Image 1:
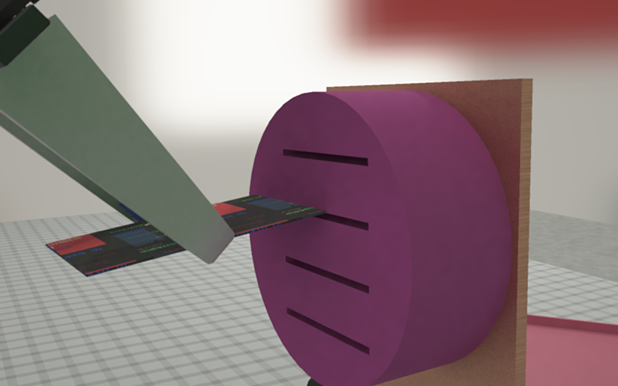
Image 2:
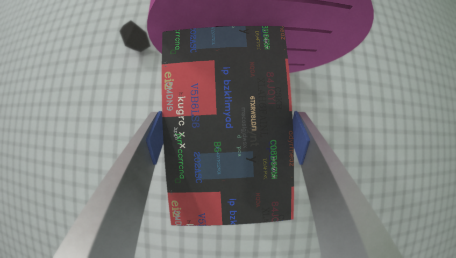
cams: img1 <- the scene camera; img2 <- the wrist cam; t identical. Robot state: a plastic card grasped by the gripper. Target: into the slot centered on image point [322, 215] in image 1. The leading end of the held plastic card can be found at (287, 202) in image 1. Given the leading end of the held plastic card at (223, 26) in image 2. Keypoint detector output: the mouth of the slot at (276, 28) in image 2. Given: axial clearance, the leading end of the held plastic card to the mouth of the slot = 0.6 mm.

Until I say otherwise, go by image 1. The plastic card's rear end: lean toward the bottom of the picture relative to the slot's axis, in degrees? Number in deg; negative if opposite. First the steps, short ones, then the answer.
Tip at (287, 202)
50 mm back along its center line: (167, 233)
If it were straight, that would be at (164, 216)
The difference has a component of 16.8 px toward the bottom of the picture
At about 2.83 px/mm, that's 16.8 / 2.83 = 5.9 mm
Its rear end leans asin(5.9 / 50) = 7° that way, so its tip points toward the top of the picture
Final answer: 7
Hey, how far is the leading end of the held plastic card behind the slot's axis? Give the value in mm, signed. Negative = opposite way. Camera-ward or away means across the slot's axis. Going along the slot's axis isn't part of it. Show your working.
Image 1: tip at (287, 202), slot at (322, 215)
Image 2: tip at (223, 26), slot at (276, 28)
Let g be the gap along the axis, d the offset away from image 1's camera, and s the offset downward in image 1
s ≈ -6.3 mm
In image 1 it looks 12.9 mm out along the axis: 0.85 g + 0.53 d + 0.01 s = 12.9
In image 2 it looks -22.8 mm across the axis (right is positive): -1.0 d - 0.08 s = -22.8
Solving: g = 0.7 mm, d = 23.3 mm
Final answer: 23.3
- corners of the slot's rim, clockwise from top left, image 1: (284, 202), (368, 223), (368, 231), (284, 209)
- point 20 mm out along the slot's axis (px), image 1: (273, 221)
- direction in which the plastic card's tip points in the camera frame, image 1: [0.83, -0.21, 0.51]
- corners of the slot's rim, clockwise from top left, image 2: (214, 26), (332, 30), (330, 33), (214, 29)
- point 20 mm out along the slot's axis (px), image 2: (281, 67)
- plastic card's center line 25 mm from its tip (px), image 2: (225, 81)
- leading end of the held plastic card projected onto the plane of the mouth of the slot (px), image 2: (223, 25)
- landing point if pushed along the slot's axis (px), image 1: (288, 202)
